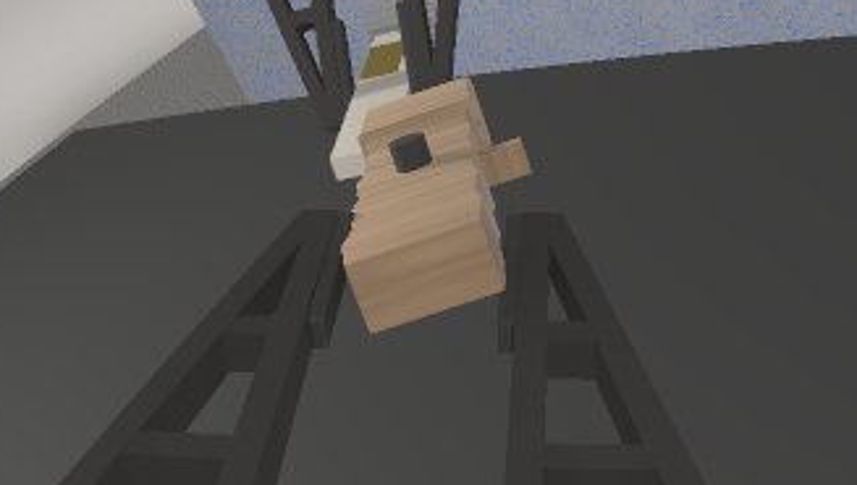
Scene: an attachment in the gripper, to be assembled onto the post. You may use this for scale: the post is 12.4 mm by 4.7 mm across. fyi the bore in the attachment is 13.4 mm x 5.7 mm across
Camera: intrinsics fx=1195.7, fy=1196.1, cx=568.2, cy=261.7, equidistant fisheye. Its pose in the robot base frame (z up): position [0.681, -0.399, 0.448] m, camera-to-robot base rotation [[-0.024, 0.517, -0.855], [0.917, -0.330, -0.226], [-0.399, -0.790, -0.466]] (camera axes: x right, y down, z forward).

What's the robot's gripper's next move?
Swing the attachment's tail end 16° away from the camera, pivoting on its leading end. Turn it 4° clockwise, as seen from its tail end. Move the attachment 9.3 mm left and 13.2 mm away from the camera. Then push it straight on.
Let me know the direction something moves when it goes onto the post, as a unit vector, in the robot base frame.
[-1.00, -0.01, 0.04]
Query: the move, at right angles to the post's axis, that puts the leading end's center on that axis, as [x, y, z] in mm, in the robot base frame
[0.0, -15.7, -3.8]
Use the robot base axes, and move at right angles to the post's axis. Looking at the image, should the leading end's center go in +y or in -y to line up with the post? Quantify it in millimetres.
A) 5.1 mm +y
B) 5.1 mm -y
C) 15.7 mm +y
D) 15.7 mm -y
D
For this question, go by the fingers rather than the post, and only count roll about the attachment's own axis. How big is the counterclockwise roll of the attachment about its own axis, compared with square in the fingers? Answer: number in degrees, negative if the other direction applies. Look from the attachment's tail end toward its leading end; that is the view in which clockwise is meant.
18
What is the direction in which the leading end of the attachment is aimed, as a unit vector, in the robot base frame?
[-0.96, -0.21, -0.15]
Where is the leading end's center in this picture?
(427, 124)
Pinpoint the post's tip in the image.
(364, 163)
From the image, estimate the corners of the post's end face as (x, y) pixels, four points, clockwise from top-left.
(329, 159), (392, 145), (399, 167), (337, 180)
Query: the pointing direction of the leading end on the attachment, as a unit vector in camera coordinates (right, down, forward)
[-0.11, -0.31, 0.95]
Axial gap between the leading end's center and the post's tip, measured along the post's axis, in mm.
3.5 mm
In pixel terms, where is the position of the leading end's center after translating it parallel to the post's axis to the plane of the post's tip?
(429, 116)
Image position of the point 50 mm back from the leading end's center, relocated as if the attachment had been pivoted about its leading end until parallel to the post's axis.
(391, 280)
